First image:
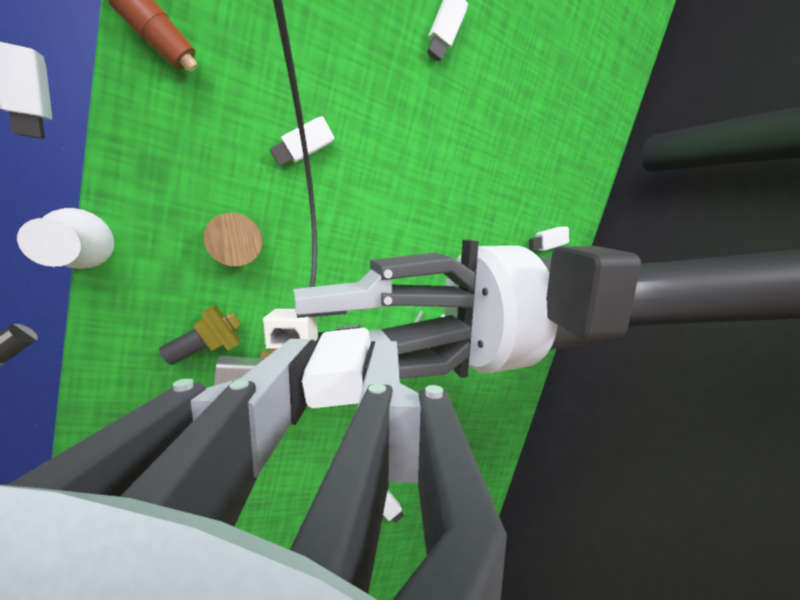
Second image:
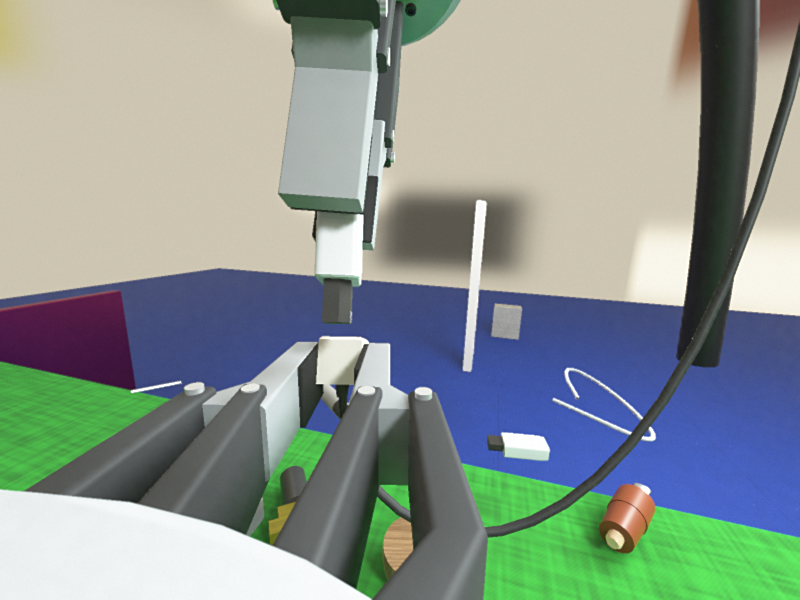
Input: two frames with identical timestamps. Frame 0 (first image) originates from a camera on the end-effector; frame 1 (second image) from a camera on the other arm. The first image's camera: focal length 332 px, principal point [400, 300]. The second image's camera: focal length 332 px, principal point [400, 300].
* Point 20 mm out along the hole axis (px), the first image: [269, 352]
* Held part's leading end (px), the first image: [349, 333]
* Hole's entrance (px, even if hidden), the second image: [344, 338]
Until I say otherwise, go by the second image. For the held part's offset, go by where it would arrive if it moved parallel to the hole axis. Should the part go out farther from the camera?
Yes
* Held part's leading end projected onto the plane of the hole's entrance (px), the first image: [350, 330]
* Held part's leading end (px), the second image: [337, 323]
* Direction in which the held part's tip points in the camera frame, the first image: [-0.04, -0.27, 0.96]
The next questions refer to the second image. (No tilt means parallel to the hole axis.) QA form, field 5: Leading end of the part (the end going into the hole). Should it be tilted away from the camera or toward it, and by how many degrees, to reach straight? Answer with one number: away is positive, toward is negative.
-4°
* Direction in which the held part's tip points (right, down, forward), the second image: [-0.02, 0.99, -0.10]
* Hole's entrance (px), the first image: [285, 336]
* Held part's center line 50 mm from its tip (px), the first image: [335, 382]
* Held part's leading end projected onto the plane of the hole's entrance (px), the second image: [337, 332]
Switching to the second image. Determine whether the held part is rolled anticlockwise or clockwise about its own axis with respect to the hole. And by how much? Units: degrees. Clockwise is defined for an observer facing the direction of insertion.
Anticlockwise, 7 degrees
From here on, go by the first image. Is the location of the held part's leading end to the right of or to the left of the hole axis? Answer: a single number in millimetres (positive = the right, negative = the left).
34.4
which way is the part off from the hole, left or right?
right
